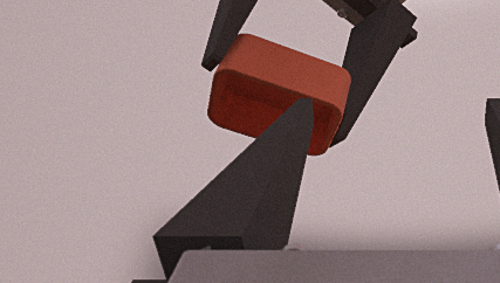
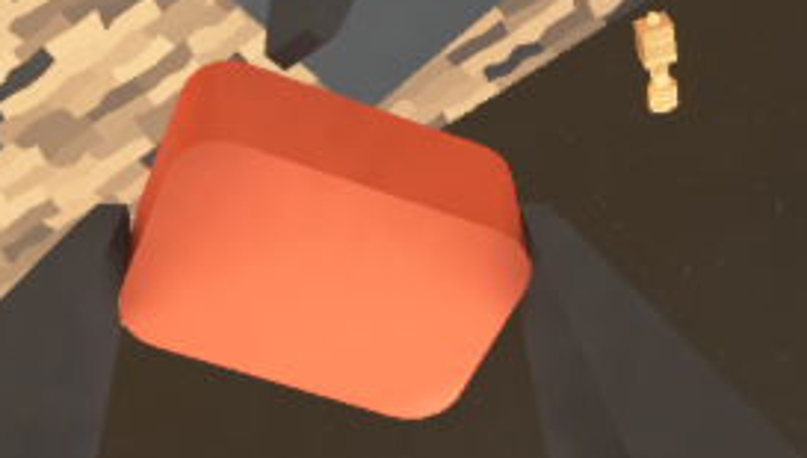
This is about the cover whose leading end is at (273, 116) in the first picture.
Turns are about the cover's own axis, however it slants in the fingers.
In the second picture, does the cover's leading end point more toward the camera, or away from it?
away

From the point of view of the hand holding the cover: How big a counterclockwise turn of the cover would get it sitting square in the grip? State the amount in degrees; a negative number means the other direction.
+22

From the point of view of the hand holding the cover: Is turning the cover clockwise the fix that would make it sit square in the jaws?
no

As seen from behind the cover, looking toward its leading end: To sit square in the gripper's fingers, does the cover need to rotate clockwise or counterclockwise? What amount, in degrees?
counterclockwise, 22°
